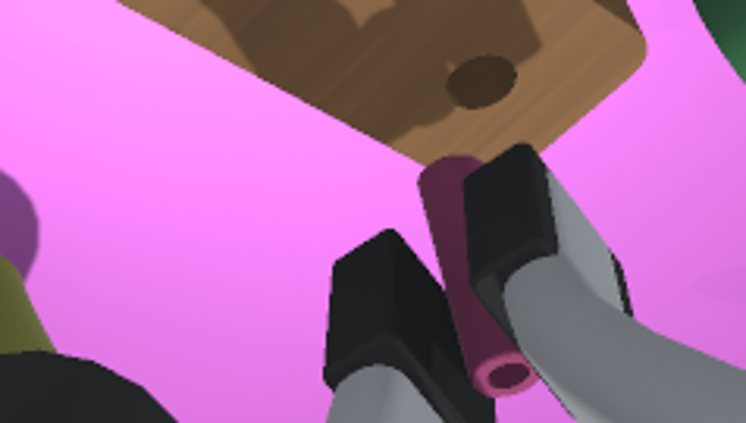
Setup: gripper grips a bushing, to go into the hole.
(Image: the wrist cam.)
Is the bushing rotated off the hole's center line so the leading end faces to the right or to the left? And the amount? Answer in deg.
Right, 3 deg

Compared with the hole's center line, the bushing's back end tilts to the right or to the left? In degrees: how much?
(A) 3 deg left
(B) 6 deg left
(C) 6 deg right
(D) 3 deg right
A

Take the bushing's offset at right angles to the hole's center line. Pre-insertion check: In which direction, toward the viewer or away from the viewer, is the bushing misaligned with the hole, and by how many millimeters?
Away from the viewer, 3.4 mm

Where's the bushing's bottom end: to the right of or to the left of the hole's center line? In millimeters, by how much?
Left, 5.9 mm

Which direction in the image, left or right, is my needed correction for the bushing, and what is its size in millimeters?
Right, 5.9 mm
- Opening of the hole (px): [481, 82]
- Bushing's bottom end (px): [451, 178]
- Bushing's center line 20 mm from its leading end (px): [499, 344]
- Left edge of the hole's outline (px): [446, 95]
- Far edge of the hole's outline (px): [489, 106]
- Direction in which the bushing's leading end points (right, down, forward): [-0.17, -0.71, 0.68]
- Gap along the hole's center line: 7.4 mm
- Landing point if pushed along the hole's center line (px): [433, 125]
